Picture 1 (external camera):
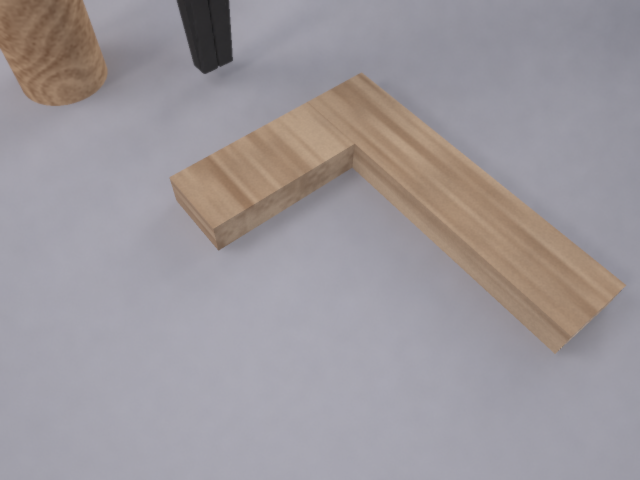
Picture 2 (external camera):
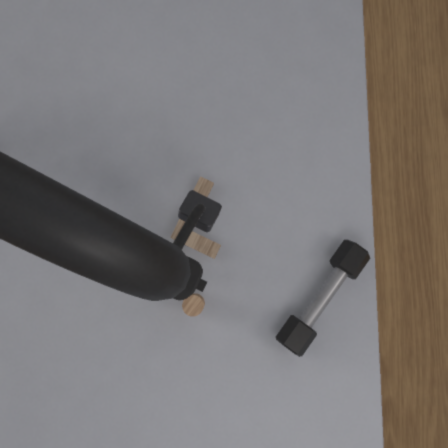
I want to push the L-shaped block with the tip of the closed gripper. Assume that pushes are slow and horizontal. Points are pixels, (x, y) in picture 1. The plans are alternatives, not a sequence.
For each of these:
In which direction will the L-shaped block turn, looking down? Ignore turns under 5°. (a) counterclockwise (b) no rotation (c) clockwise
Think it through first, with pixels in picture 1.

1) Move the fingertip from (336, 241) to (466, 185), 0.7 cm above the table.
Center of mass: (386, 187)
Looking along the push, its line passes 1.1 cm right of the center of mass.
Pushing on the right turns it counterclockwise.
Answer: a

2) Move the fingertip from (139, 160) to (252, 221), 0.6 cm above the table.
Center of mass: (386, 187)
Looking along the push, its line passes 3.4 cm right of the center of mass.
Pushing on the right turns it counterclockwise.
Answer: a

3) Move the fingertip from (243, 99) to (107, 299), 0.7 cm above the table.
Center of mass: (386, 187)
Looking along the push, its line passes 5.9 cm right of the center of mass.
Pushing on the right turns it counterclockwise.
Answer: a

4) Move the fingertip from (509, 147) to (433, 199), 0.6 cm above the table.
Center of mass: (386, 187)
Looking along the push, its line passes 1.3 cm left of the center of mass.
Pushing on the left turns it clockwise.
Answer: c

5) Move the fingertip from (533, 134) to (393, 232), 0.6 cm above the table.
Center of mass: (386, 187)
Looking along the push, its line passes 1.4 cm left of the center of mass.
Pushing on the left turns it clockwise.
Answer: c

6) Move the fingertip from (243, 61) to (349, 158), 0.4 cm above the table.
Center of mass: (386, 187)
The line of the push goes through the center of mass.
That leaves almost no lever to turn it.
Answer: b

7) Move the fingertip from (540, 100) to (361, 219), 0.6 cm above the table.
Center of mass: (386, 187)
Looking along the push, its line passes 0.5 cm left of the center of mass.
Pushing on the left turns it clockwise.
Answer: c

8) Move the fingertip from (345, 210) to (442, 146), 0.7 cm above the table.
Center of mass: (386, 187)
The line of the push goes through the center of mass.
That leaves almost no lever to turn it.
Answer: b
